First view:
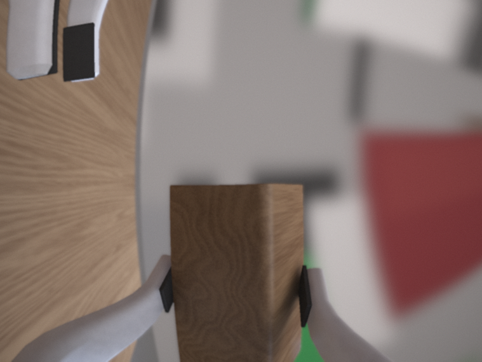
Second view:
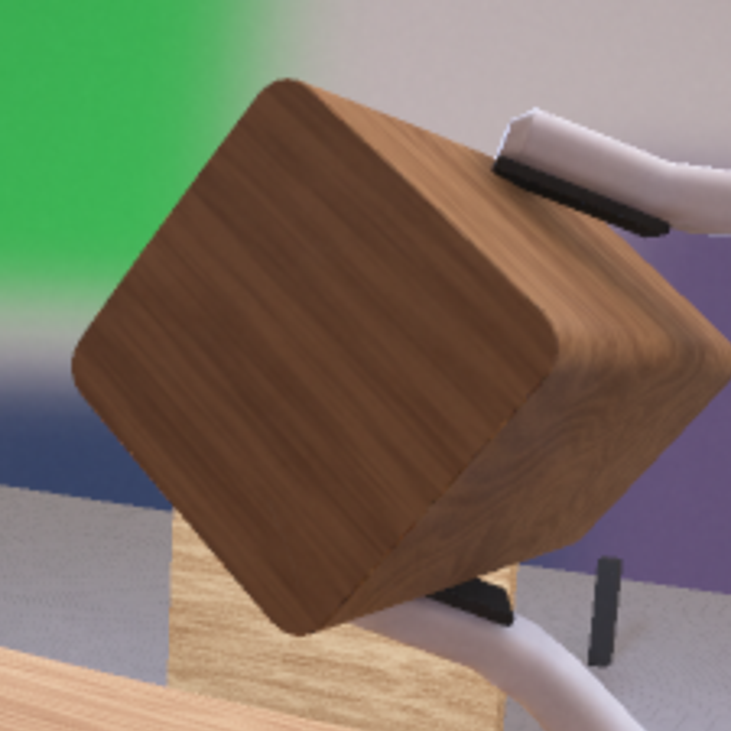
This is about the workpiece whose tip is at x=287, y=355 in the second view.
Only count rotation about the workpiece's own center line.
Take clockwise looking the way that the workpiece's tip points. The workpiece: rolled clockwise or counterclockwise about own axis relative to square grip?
Counterclockwise

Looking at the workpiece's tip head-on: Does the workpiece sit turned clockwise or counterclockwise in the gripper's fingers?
Clockwise

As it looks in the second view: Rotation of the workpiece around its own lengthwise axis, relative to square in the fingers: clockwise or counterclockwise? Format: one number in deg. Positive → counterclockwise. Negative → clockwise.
-22.4

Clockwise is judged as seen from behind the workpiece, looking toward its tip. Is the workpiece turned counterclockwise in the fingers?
Yes

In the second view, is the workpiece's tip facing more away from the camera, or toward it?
Toward
